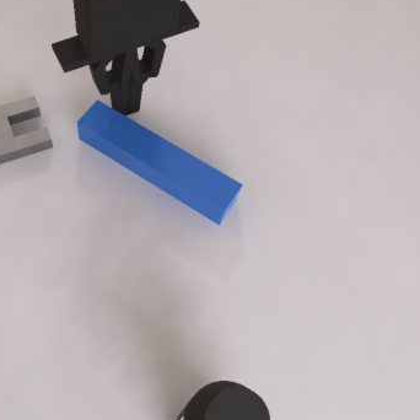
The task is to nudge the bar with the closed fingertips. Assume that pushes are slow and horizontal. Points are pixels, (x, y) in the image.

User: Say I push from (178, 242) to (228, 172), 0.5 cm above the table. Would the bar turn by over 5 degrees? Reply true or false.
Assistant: true

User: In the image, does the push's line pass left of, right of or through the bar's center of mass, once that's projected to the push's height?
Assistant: Right of it

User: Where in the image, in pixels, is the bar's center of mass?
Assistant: (156, 160)

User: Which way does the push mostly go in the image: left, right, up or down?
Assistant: up
